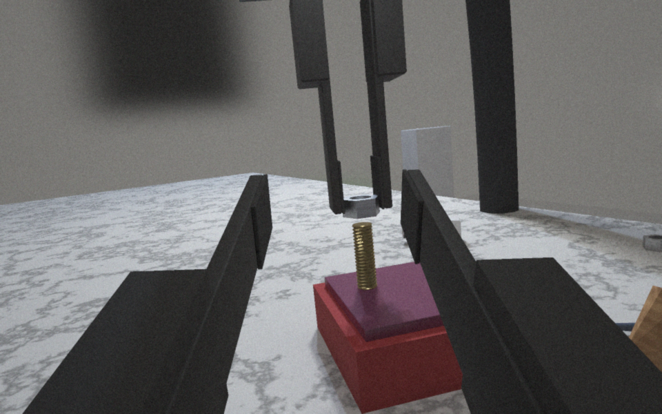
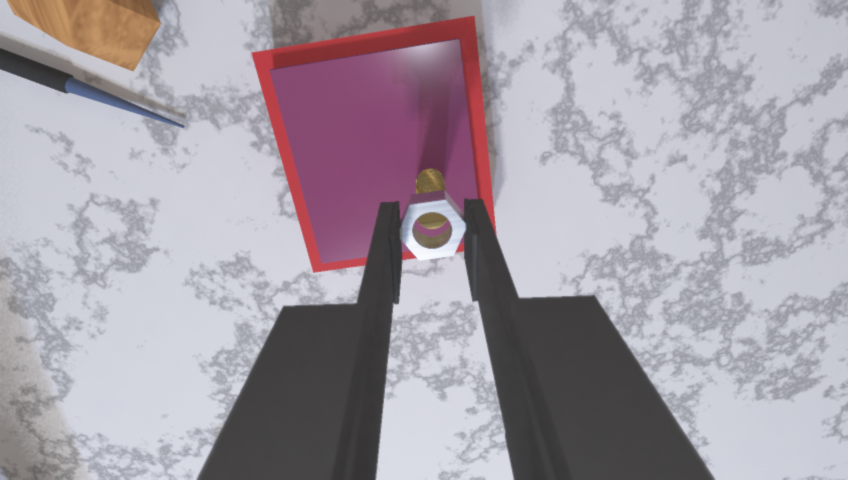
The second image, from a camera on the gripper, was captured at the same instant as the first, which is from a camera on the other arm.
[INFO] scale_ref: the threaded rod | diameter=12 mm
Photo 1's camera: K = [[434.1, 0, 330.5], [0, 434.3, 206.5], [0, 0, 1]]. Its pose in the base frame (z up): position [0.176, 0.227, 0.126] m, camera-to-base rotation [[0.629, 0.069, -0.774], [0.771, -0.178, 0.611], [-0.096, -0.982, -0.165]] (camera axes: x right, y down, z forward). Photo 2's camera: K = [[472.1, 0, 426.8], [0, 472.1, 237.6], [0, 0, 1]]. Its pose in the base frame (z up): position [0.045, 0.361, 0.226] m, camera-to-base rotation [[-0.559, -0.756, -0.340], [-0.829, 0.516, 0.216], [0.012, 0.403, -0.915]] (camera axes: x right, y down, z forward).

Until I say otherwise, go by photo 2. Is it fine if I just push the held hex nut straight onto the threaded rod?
Yes. It's lined up and straight, so push it straight on.
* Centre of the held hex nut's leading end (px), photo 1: (361, 215)
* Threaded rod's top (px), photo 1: (361, 223)
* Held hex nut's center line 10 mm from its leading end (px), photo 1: (360, 197)
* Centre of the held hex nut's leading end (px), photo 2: (431, 219)
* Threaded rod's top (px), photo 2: (432, 214)
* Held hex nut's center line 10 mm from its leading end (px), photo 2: (432, 230)
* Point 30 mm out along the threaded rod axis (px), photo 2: (434, 251)
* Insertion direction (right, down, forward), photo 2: [-0.01, -0.40, 0.92]
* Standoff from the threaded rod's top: 5.2 mm
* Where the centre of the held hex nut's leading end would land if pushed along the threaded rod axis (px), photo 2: (431, 213)
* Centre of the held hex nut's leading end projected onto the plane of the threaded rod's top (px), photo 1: (362, 223)
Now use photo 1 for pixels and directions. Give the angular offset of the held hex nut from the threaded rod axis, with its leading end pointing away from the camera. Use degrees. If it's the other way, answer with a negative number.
-0.1
